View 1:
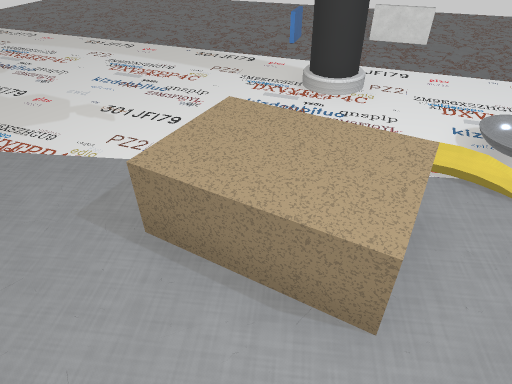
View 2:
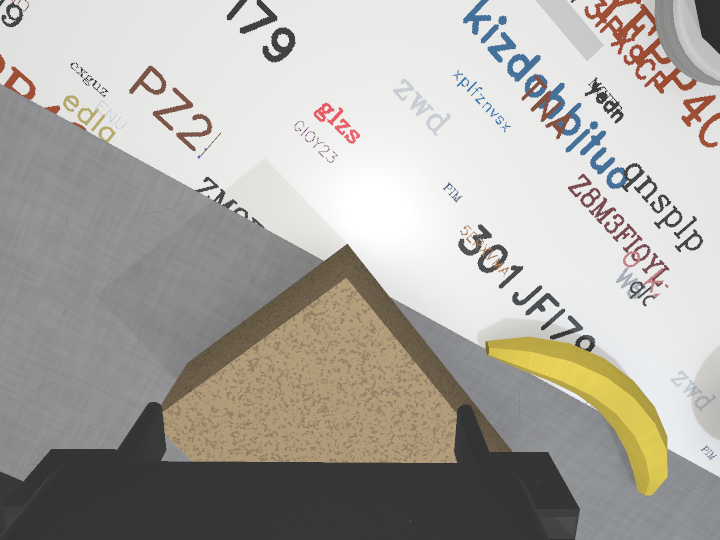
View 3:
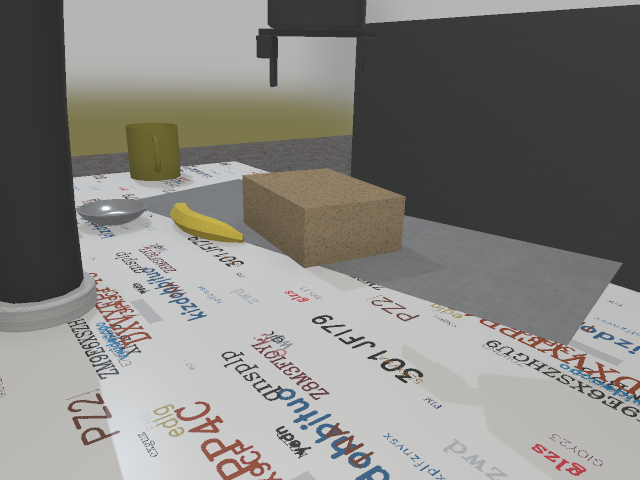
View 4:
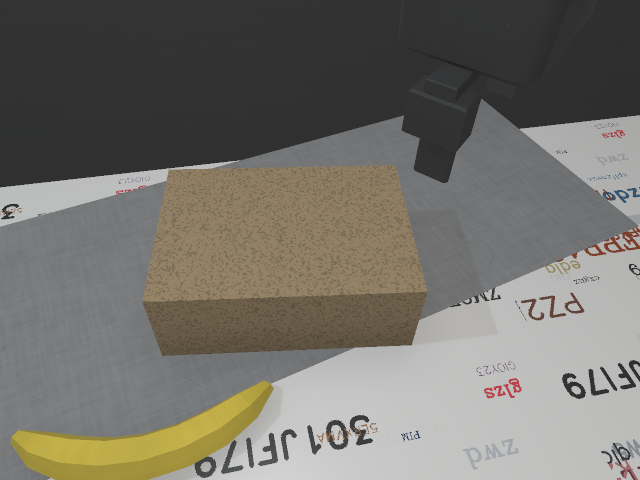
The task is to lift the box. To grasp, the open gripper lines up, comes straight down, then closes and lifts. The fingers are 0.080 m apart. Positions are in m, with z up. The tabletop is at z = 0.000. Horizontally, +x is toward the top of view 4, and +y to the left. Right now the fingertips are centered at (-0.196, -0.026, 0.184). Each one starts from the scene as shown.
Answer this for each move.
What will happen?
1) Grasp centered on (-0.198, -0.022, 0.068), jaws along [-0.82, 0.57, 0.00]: The fingers miss it, and close on air.
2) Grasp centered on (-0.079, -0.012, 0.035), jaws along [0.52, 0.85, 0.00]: It slips out as the fingers close.
